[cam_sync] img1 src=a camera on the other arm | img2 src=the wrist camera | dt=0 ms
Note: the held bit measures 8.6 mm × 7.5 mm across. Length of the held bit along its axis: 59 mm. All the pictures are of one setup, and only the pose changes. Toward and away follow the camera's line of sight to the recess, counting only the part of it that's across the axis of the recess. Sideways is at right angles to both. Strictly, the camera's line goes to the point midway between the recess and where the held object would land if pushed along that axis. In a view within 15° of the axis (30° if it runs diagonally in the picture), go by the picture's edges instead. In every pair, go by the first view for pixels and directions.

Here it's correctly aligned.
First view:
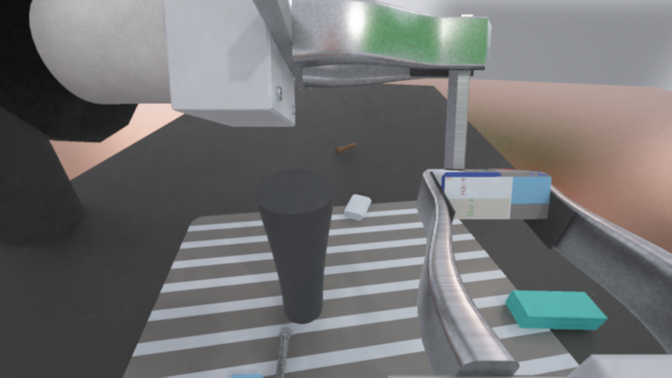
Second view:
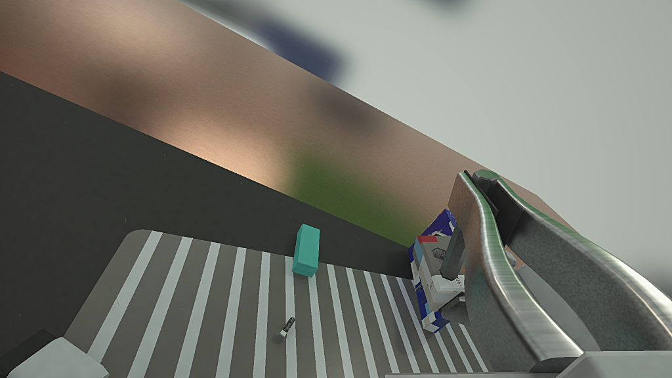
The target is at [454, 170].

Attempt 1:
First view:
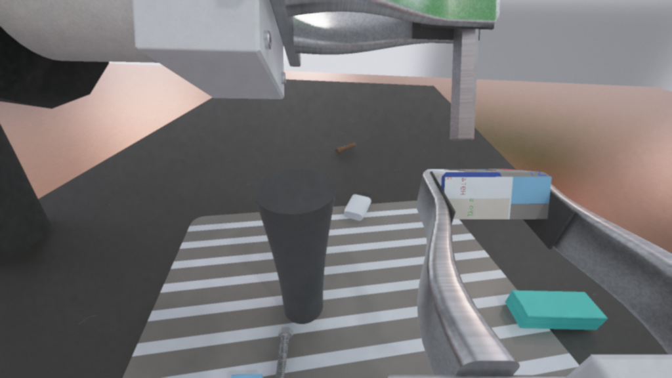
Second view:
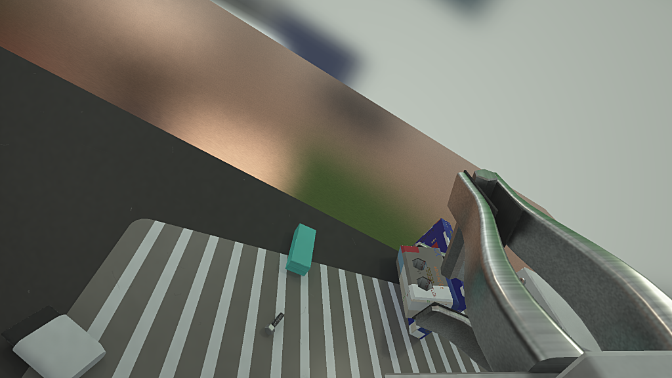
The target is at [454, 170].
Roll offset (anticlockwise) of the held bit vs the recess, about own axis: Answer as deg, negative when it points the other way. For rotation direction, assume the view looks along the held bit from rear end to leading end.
-11
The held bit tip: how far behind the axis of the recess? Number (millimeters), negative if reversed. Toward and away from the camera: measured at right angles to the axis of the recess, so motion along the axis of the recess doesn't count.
-8.7
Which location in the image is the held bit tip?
[461, 140]

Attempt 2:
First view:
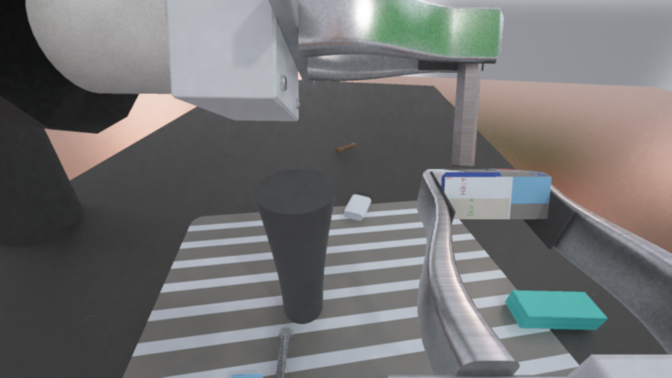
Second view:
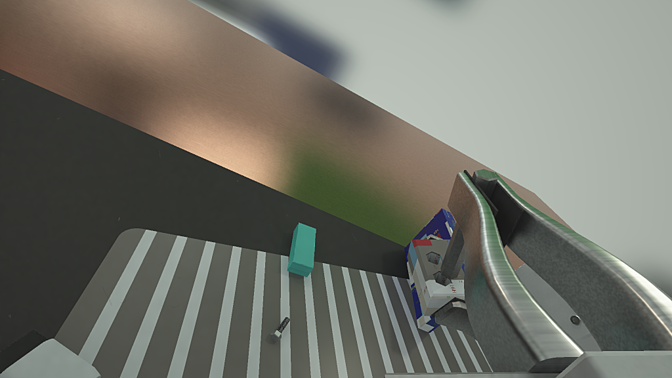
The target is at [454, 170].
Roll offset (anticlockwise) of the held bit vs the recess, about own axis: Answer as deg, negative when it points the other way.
-12
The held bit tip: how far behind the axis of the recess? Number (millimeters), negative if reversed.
-2.3
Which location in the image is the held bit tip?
[462, 166]

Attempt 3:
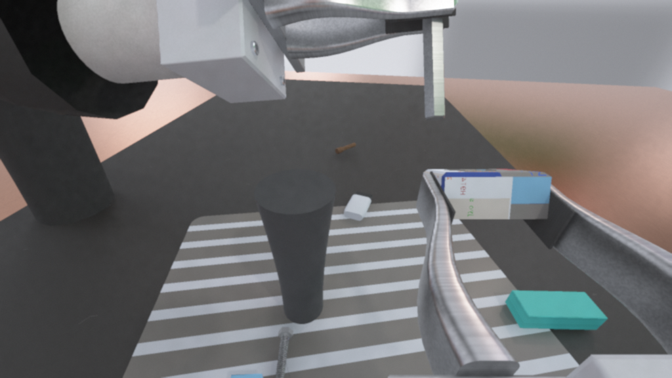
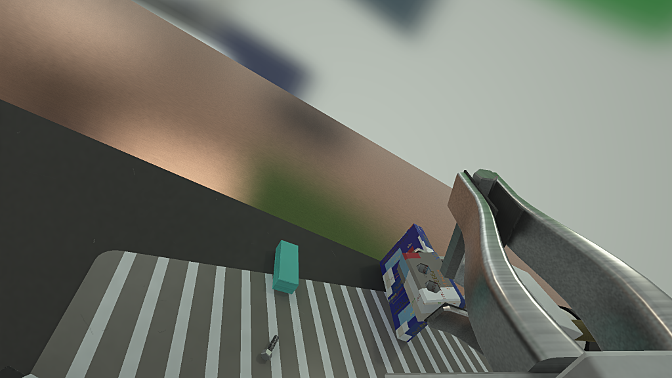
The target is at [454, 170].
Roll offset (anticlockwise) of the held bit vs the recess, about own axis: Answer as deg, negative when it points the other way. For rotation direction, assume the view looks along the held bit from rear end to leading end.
6
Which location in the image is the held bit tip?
[435, 118]
